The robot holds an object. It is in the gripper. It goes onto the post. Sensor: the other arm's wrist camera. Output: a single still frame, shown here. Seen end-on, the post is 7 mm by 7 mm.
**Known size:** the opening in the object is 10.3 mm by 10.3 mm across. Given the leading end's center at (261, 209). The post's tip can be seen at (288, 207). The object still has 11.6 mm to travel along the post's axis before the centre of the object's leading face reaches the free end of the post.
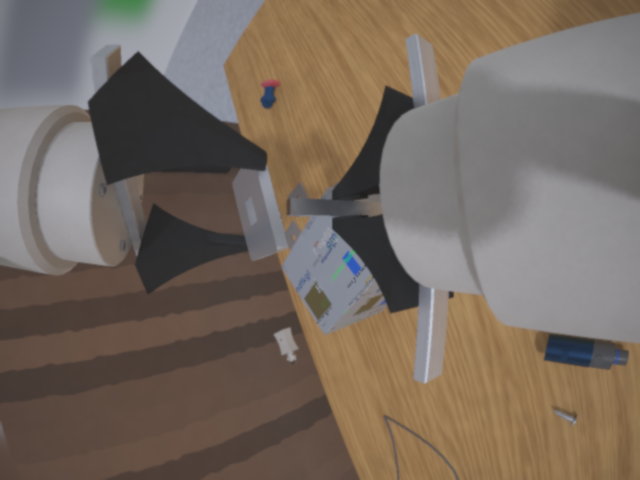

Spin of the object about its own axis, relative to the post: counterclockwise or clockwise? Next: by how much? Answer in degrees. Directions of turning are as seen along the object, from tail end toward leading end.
counterclockwise, 8 deg

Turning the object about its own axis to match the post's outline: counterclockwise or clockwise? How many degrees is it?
clockwise, 8 deg

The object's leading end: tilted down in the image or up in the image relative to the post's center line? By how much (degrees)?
up, 12 deg

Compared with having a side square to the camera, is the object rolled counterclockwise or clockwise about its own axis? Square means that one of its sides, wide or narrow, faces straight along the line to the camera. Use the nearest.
counterclockwise

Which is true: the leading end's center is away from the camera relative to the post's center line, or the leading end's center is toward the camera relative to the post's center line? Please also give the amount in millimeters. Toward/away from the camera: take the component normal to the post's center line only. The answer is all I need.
0 mm

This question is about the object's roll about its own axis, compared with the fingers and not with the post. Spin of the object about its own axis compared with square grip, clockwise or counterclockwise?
clockwise

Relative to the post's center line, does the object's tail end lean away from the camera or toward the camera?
toward

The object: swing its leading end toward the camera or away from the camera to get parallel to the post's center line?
toward
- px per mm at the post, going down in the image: 2.4
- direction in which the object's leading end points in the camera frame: [0.85, -0.22, 0.47]
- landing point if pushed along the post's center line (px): (288, 210)
